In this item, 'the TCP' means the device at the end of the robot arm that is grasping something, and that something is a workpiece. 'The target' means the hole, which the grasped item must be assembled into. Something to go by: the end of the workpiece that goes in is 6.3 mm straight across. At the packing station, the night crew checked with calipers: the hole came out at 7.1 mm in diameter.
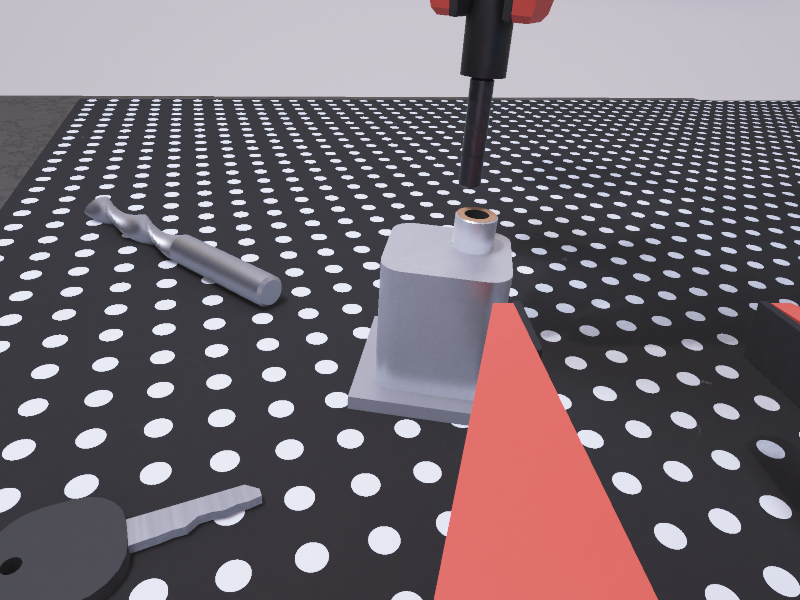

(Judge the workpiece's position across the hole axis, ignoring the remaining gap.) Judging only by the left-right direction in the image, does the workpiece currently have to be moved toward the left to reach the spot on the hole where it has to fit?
No

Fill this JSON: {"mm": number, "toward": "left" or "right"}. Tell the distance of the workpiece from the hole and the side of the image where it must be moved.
{"mm": 3.3, "toward": "right"}

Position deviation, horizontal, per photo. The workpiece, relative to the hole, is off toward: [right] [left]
Left

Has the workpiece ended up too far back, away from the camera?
Yes

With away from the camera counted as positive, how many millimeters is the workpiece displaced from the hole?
4.6 mm

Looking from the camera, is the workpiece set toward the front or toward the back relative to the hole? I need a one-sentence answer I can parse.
It is set toward the back.

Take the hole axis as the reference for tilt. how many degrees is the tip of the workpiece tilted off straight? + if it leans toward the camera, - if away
+2°

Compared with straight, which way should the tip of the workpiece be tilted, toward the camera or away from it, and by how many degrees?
Away from the camera, 2°
